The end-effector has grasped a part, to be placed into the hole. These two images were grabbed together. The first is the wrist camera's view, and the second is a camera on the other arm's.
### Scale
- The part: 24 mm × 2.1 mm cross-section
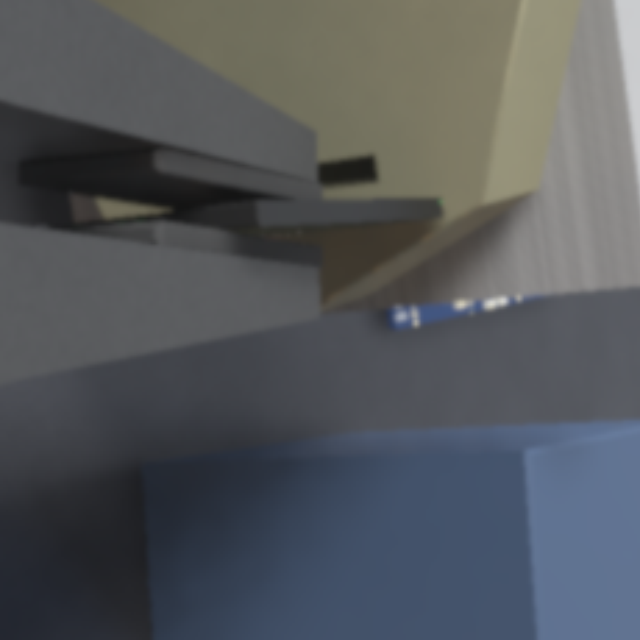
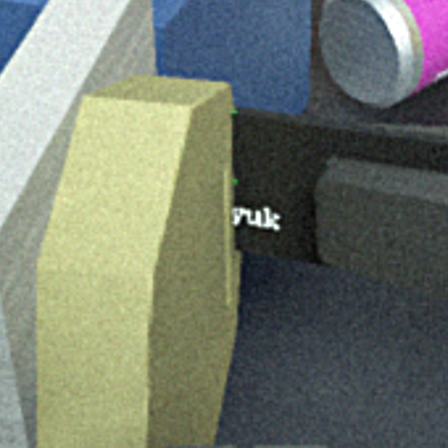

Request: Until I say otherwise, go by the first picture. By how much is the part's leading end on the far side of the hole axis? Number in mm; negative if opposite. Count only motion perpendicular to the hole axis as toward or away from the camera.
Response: -7.0
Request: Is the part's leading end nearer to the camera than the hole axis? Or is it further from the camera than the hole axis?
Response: Nearer
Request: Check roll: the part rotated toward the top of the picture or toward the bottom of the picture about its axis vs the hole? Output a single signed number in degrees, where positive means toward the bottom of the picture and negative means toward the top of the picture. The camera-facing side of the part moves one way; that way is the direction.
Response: 1
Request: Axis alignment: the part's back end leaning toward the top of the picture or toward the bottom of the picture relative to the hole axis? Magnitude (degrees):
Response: Up, 6°
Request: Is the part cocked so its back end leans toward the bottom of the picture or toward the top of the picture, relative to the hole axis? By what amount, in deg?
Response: Up, 6°
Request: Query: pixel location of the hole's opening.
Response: [276, 182]
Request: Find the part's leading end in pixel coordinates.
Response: [341, 218]
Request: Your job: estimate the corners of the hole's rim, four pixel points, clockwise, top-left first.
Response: [180, 182], [375, 153], [379, 182], [184, 209]
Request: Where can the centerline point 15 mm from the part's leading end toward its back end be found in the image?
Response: [257, 222]
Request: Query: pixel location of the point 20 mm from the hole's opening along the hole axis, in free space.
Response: [157, 205]
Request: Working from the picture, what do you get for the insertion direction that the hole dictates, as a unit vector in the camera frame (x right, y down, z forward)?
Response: [0.46, -0.19, 0.87]
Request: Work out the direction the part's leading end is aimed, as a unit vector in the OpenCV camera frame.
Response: [0.47, -0.08, 0.88]
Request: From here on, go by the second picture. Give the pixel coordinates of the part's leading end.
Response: [234, 180]
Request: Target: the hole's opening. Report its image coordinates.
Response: [227, 238]
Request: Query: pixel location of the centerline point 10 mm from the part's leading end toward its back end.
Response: [298, 190]
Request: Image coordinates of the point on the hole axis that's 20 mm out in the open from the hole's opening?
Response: [358, 252]
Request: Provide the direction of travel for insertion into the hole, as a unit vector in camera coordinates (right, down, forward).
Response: [-0.98, -0.13, 0.15]
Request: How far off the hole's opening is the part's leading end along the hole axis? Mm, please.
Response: 0.3 mm
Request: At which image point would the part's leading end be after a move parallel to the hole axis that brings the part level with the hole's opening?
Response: [232, 180]
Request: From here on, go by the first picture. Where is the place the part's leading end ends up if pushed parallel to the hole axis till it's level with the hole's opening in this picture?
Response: [342, 218]
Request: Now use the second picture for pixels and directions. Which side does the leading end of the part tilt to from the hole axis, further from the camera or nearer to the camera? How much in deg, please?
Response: Further, 5°
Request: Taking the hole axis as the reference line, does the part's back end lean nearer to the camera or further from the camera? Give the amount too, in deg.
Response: Nearer, 5°
